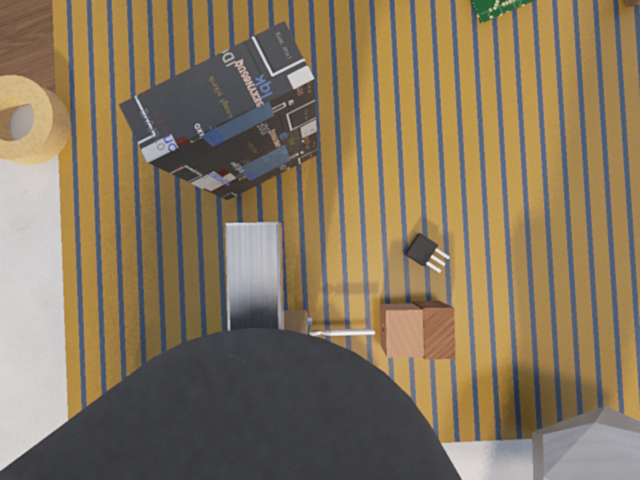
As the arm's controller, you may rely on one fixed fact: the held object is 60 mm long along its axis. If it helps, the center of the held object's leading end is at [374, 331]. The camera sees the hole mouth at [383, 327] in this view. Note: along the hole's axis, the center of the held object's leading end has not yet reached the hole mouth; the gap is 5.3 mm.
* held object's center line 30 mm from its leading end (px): [325, 332]
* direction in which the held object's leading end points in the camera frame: [1.00, -0.02, 0.00]
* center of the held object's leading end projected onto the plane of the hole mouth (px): [383, 331]

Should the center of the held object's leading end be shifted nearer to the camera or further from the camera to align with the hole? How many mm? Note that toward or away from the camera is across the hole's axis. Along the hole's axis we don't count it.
Hard to tell from this view: somewhere between 9.0 mm nearer and 6.0 mm further. I'd look again from closer, or from another side.

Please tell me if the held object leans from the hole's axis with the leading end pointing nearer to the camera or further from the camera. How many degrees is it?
0°
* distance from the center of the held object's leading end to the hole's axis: 2.1 mm
